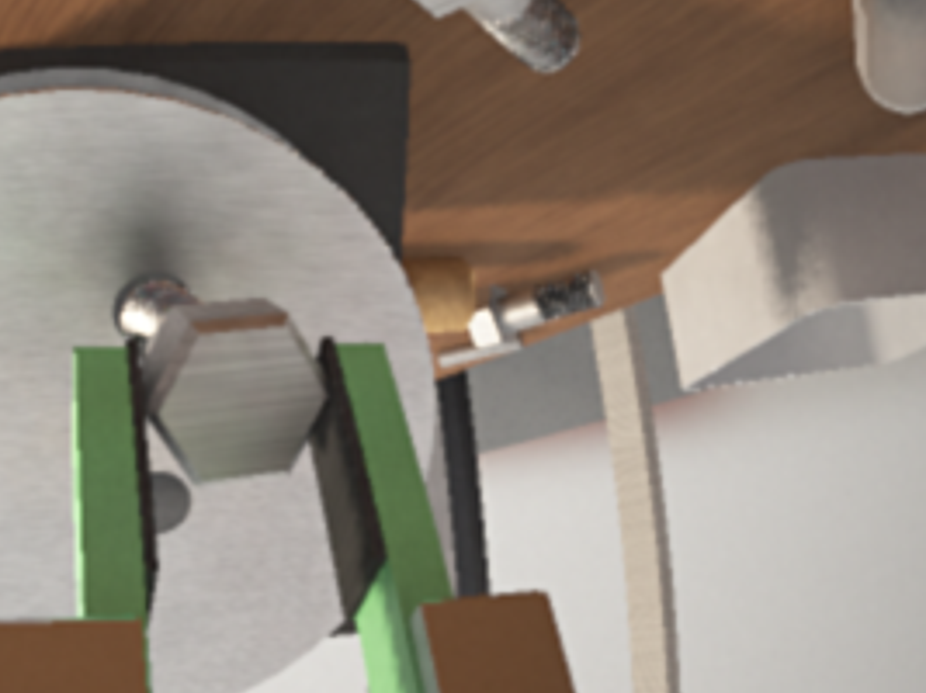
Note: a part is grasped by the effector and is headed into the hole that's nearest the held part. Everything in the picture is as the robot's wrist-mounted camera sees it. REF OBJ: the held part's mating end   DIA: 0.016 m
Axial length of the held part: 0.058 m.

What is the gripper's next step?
Swing the part's rear end 8.1 degrees left and 6.5 degrees to the far side, pivoting on its tip. Move the part 0.5 mm left and 1.2 mm to the far side. Then push it straight in.
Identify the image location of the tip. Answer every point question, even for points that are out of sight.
[158, 318]
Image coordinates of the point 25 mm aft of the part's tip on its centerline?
[189, 349]
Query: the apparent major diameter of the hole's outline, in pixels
83
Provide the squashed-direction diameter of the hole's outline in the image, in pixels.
77
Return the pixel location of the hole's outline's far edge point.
[164, 347]
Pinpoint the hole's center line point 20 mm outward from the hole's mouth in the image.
[165, 349]
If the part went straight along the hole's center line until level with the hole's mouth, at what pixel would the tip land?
[154, 305]
